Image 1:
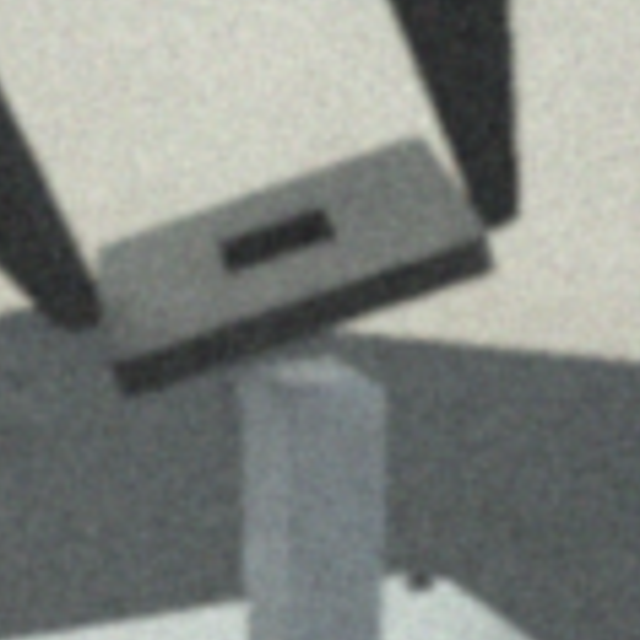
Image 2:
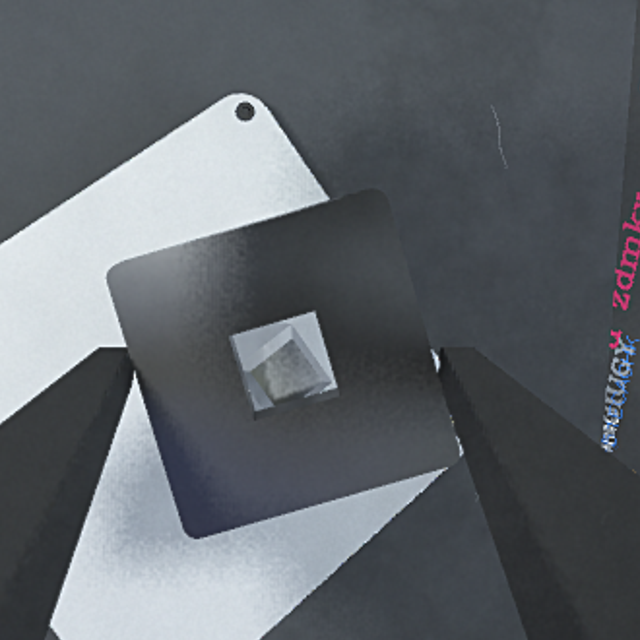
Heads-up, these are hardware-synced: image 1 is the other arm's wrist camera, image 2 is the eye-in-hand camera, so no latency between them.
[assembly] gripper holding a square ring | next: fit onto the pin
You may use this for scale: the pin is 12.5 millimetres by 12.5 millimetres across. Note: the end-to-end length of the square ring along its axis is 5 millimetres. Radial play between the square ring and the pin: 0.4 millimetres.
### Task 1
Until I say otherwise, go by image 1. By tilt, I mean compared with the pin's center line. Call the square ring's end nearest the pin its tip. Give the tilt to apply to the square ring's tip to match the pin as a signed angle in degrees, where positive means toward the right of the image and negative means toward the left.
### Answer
-18°

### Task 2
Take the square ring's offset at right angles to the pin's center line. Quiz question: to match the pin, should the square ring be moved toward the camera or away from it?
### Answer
Toward it

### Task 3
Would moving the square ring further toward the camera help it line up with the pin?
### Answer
Yes

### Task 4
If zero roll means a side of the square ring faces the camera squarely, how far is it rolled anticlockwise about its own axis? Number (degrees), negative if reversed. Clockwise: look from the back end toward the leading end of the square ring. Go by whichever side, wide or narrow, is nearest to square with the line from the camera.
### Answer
0

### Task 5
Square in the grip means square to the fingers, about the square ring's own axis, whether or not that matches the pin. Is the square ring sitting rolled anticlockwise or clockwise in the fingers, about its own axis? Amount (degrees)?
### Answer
Anticlockwise, 16°

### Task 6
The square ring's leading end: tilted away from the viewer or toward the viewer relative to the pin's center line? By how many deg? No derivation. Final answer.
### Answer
Away, 6°

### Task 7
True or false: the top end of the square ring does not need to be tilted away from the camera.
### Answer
False

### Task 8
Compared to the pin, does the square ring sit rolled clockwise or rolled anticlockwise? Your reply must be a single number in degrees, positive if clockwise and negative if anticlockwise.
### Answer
18
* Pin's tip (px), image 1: [312, 371]
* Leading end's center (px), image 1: [289, 276]
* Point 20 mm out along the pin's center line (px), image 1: [310, 204]
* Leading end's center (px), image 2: [284, 358]
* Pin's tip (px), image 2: [286, 376]
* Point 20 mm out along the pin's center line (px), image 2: [325, 390]
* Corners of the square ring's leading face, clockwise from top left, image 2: [109, 264], [380, 184], [457, 451], [191, 528]
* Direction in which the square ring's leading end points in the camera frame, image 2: [0.00, -0.06, 1.00]
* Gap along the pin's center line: 10.4 mm
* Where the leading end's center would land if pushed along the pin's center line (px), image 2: [267, 353]
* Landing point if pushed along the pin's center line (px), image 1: [290, 361]
